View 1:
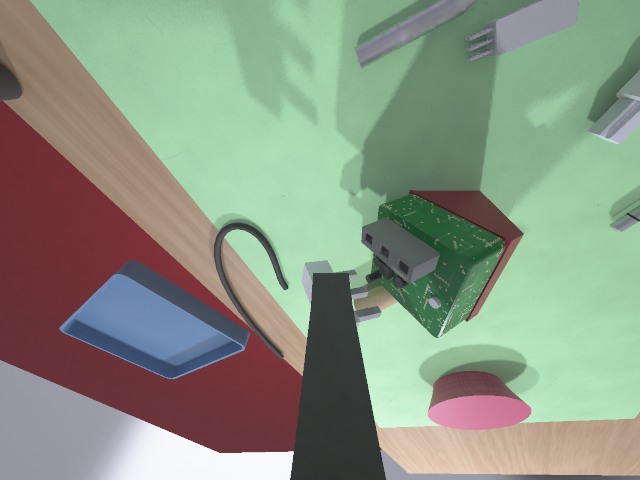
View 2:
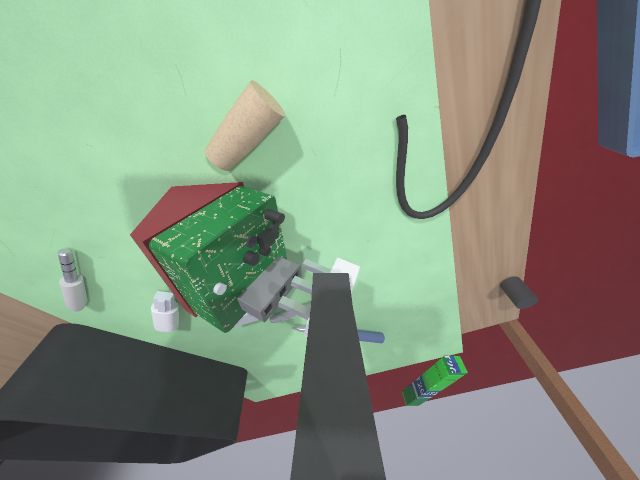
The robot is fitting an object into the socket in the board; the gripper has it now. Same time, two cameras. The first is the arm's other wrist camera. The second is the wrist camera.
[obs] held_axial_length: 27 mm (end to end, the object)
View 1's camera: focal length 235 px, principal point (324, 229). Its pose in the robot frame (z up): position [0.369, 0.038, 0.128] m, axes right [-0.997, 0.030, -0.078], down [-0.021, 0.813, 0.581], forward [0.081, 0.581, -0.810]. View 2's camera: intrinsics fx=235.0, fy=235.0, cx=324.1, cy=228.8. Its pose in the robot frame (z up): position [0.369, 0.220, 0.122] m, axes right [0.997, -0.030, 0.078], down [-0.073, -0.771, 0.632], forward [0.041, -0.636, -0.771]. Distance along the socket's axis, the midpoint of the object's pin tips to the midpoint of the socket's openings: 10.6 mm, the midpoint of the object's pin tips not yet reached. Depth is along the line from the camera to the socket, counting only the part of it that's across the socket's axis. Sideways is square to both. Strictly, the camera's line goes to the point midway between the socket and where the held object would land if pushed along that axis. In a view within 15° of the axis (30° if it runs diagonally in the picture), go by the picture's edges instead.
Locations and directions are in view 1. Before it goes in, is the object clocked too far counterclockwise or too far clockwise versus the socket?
clockwise
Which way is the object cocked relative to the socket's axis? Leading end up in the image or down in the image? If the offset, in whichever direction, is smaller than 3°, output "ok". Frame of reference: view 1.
down
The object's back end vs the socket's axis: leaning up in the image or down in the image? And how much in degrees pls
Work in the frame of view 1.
14° up
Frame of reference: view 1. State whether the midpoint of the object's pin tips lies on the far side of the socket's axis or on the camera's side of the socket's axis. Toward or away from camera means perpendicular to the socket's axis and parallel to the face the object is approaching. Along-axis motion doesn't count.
far side
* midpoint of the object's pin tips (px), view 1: (365, 291)
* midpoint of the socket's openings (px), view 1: (383, 252)
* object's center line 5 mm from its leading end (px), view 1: (357, 293)
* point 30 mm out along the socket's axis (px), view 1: (329, 277)
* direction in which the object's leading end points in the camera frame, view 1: [0.92, -0.06, 0.39]
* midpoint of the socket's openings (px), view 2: (283, 292)
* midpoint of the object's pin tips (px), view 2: (293, 280)
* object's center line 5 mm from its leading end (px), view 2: (302, 284)
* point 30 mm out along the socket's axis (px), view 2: (331, 316)
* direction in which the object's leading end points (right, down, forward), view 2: [-0.92, -0.36, 0.16]
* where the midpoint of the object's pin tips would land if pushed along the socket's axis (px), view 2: (275, 272)
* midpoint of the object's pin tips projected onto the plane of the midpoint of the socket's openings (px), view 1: (382, 282)
